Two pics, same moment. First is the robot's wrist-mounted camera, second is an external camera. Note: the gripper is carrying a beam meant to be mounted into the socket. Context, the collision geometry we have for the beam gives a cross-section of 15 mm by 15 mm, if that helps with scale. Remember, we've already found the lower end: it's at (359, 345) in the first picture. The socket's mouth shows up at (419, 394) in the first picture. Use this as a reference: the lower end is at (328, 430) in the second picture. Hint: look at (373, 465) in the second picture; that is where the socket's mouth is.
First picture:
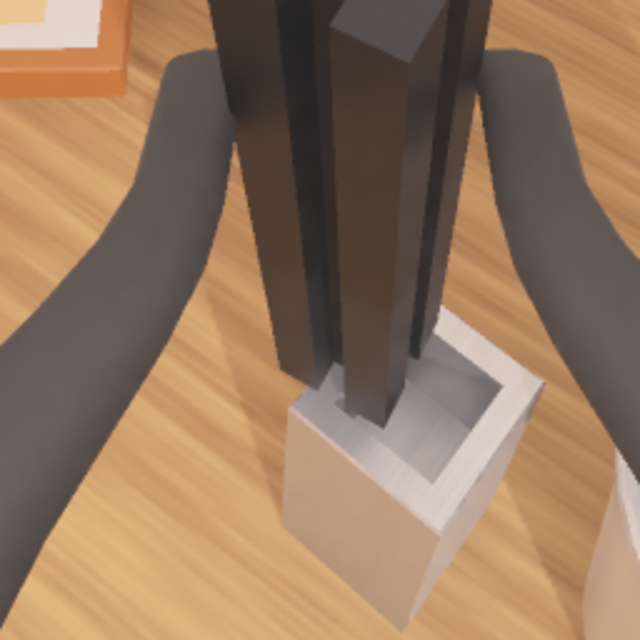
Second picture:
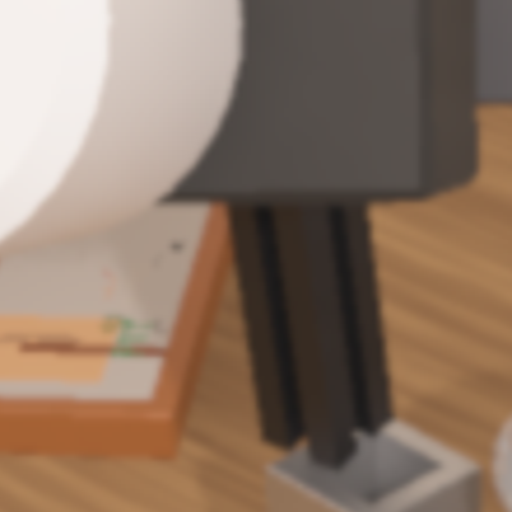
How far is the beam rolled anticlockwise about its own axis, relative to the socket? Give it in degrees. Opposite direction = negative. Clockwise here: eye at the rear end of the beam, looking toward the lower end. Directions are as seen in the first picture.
10
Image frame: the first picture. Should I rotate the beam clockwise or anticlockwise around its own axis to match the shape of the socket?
clockwise
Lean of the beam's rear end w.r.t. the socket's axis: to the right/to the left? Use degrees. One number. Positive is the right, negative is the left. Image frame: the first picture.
-2
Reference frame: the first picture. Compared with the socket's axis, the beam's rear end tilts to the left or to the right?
left
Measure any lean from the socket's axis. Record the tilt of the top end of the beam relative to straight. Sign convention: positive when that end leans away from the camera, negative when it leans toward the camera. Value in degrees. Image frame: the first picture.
-7°
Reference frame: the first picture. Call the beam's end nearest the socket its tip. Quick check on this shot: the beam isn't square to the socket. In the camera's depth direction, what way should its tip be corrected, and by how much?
Toward the camera, 7°
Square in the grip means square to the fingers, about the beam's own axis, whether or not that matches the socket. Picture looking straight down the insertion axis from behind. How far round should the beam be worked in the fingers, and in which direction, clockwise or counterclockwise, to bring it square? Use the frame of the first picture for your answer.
29° counterclockwise
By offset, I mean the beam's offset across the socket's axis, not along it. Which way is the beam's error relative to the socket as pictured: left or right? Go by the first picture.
Left
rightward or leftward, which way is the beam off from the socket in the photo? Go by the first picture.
leftward
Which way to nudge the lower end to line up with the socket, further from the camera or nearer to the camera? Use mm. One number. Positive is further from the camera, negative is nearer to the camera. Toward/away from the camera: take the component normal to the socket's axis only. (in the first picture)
-3.2
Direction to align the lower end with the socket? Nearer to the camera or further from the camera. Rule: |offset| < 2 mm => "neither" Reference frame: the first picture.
nearer
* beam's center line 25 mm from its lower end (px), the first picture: (359, 282)
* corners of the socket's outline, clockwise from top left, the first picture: (406, 311), (503, 386), (433, 485), (333, 402)
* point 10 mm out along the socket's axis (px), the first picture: (427, 364)
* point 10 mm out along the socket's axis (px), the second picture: (372, 409)
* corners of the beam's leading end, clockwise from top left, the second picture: (261, 441), (319, 390), (395, 418), (337, 472)
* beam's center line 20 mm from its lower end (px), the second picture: (314, 326)
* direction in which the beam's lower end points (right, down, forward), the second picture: [0.11, 0.83, 0.55]
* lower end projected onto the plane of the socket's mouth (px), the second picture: (329, 444)
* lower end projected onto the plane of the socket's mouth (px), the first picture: (358, 353)
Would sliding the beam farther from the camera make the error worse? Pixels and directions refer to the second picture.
Yes
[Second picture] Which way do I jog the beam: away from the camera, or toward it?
toward
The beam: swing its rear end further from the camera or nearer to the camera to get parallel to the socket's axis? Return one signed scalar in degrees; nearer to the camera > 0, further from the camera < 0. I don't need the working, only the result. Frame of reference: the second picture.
-6
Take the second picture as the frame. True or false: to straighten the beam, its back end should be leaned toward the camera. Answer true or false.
false
